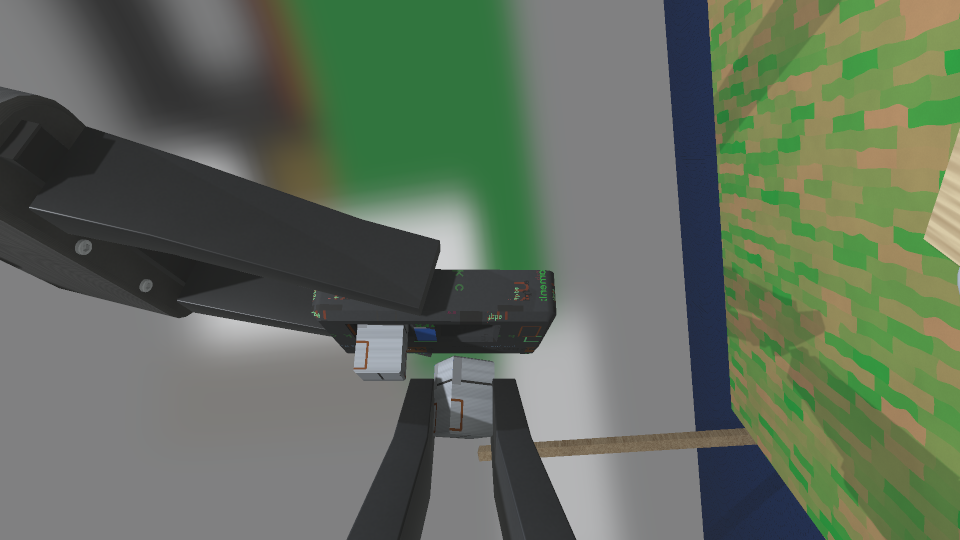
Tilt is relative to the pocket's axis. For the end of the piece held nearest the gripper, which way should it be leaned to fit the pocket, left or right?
right
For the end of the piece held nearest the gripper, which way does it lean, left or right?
left
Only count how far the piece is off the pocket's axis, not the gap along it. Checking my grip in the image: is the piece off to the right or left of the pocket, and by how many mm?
Left, 0.9 mm
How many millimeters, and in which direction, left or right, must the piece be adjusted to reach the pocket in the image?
0.9 mm, right
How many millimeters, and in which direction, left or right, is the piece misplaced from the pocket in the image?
0.9 mm, left
